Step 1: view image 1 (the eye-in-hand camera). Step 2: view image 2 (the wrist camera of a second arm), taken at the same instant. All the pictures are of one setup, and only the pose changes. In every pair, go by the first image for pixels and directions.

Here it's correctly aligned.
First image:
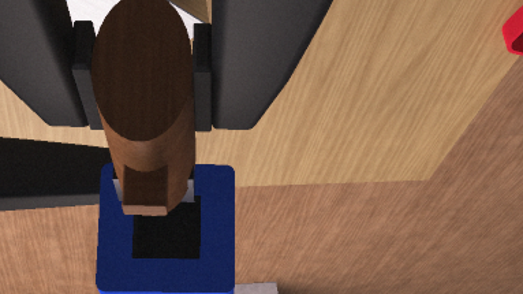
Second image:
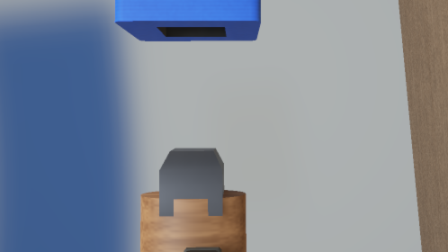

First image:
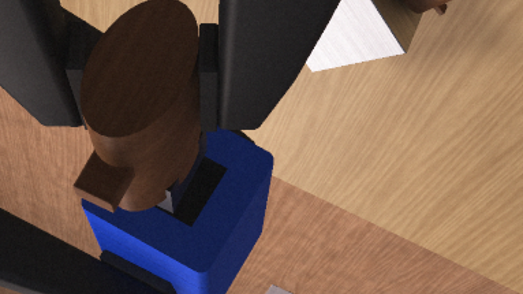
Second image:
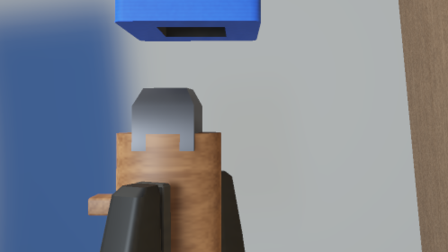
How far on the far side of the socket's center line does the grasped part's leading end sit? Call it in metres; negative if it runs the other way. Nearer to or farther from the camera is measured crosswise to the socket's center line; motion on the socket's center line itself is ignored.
-0.0034
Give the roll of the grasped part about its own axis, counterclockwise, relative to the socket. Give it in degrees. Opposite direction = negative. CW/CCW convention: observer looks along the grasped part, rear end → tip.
4
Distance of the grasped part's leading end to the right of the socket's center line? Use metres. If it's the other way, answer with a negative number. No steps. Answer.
-0.0031
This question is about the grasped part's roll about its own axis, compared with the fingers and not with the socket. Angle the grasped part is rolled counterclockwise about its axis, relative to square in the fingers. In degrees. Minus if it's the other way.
-26
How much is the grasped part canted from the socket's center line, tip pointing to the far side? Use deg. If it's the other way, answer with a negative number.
0
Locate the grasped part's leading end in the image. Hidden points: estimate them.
(158, 175)
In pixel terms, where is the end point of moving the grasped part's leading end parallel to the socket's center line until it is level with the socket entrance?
(163, 201)
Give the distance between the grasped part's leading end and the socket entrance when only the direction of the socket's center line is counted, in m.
0.0108 m
